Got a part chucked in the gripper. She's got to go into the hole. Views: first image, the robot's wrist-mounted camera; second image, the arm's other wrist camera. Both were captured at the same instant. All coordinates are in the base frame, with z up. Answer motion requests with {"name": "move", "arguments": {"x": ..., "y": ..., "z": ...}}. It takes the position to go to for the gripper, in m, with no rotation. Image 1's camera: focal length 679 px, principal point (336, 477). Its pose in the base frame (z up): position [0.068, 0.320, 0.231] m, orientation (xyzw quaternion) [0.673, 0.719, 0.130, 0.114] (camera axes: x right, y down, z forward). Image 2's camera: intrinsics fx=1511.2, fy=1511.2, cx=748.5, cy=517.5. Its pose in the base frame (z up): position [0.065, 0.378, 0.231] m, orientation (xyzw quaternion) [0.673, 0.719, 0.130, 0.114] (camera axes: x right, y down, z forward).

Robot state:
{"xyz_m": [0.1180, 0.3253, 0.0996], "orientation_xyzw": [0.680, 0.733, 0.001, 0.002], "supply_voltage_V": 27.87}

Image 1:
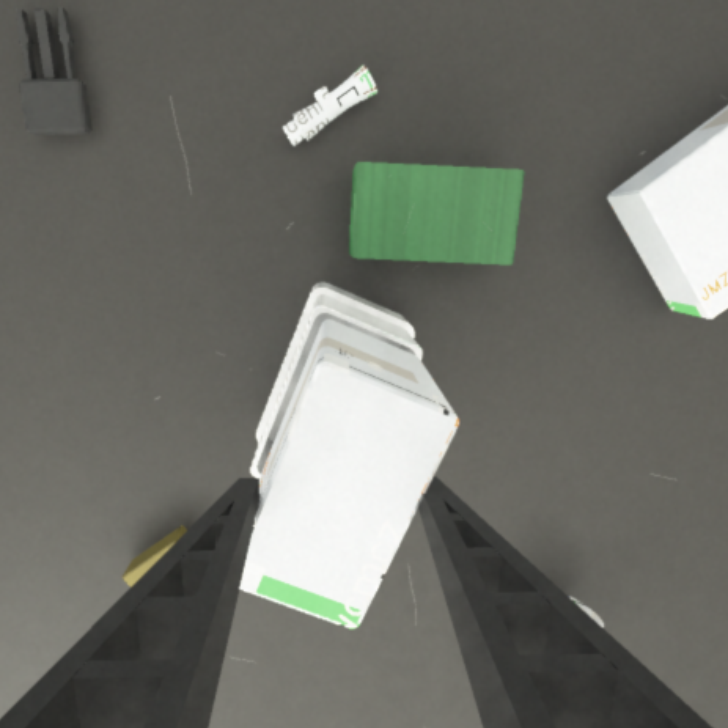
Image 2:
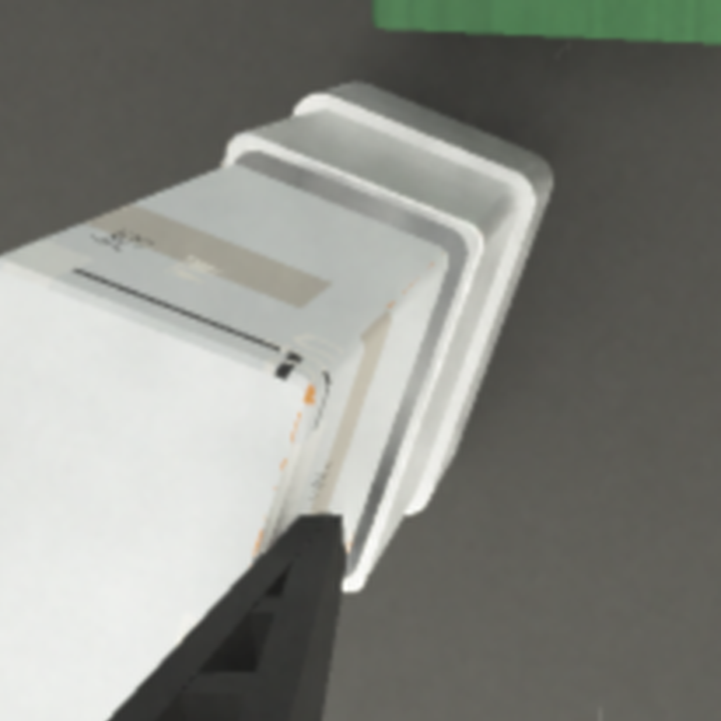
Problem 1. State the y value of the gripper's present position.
0.3253

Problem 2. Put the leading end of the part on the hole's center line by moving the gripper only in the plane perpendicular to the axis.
{"name": "move", "arguments": {"x": 0.1190, "y": 0.3244, "z": 0.0996}}

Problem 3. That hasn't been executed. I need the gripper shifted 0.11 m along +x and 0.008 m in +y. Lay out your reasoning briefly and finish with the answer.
Now at [0.1180, 0.3253, 0.0996]
Move by [0.1100, 0.0080, 0.0000]
x: 0.1180 + 0.1100 = 0.2280
y: 0.3253 + 0.0080 = 0.3333
z: 0.0996 + 0.0000 = 0.0996
Answer: {"name": "move", "arguments": {"x": 0.2280, "y": 0.3333, "z": 0.0996}}
